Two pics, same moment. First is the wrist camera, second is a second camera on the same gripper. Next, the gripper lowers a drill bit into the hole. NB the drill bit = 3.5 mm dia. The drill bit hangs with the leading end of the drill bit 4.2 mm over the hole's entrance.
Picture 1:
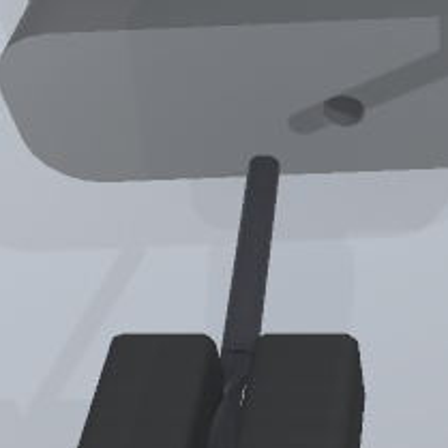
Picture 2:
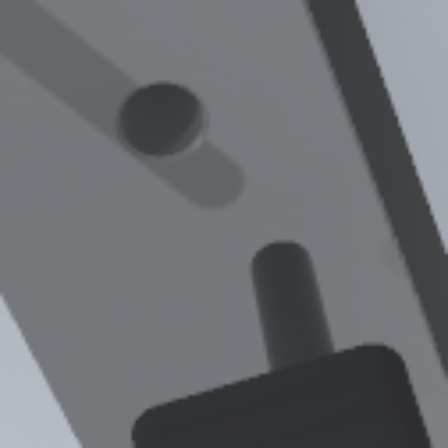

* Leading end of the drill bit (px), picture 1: [264, 163]
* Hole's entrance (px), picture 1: [343, 112]
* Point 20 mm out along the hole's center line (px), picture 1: [325, 250]
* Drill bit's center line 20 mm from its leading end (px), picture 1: [245, 310]
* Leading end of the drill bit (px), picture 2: [281, 265]
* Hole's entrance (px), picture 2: [162, 122]
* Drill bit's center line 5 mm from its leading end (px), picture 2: [291, 310]
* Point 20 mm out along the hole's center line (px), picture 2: [189, 319]
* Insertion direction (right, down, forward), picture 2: [0.02, -0.53, 0.85]
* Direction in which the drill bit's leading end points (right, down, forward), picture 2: [0.04, -0.49, 0.87]
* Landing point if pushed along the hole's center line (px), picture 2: [272, 227]
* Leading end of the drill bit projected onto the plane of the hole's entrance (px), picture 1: [270, 138]

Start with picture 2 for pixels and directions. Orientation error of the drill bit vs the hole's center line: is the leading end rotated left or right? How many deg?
0°

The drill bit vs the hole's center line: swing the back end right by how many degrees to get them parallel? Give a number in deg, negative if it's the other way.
0

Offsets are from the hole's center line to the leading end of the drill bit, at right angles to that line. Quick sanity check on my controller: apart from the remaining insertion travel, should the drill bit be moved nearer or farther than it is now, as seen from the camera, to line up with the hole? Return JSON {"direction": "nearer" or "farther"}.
{"direction": "nearer"}

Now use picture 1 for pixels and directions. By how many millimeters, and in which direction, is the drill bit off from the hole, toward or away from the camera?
5.6 mm away from the camera
